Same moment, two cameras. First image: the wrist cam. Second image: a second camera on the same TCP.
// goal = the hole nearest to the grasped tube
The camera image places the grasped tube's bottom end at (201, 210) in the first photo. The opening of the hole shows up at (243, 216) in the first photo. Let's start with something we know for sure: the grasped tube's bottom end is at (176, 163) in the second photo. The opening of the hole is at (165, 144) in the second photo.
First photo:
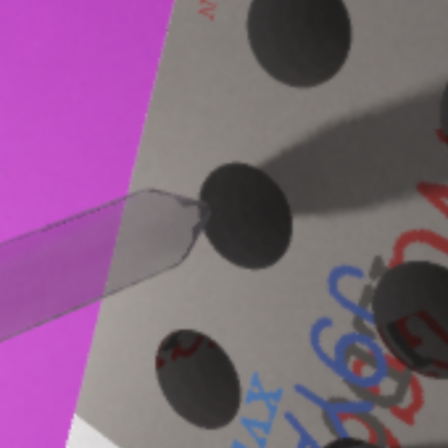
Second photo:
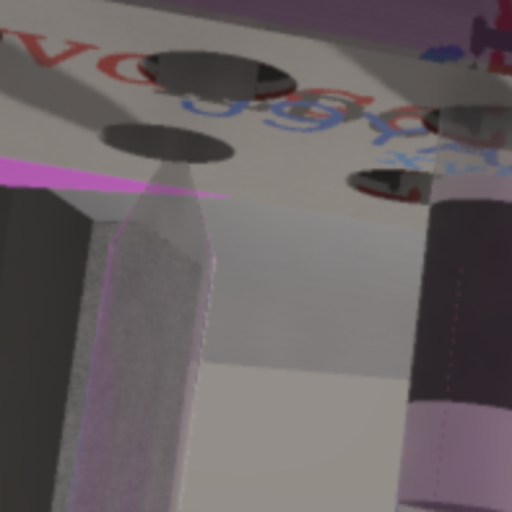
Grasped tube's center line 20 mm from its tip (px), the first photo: (92, 254)
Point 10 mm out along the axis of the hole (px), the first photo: (183, 236)
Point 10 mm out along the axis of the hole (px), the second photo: (150, 251)
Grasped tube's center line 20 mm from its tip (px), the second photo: (144, 370)
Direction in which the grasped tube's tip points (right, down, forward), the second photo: [0.14, -0.95, 0.27]
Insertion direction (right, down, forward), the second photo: [0.14, -0.98, 0.17]
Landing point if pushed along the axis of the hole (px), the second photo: (176, 160)
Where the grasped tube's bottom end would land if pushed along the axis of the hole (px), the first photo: (203, 210)
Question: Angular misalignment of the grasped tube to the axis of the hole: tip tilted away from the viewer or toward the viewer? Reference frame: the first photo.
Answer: Away
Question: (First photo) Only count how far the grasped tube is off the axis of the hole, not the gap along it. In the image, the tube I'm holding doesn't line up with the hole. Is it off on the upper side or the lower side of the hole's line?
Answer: upper
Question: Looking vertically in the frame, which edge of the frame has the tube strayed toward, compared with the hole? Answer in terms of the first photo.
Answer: The top edge
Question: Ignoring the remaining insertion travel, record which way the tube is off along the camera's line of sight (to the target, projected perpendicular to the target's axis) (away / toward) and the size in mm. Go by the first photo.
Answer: Away, 5 mm
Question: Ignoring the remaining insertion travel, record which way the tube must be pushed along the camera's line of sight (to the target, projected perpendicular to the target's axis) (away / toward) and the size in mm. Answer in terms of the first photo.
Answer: Toward, 5 mm
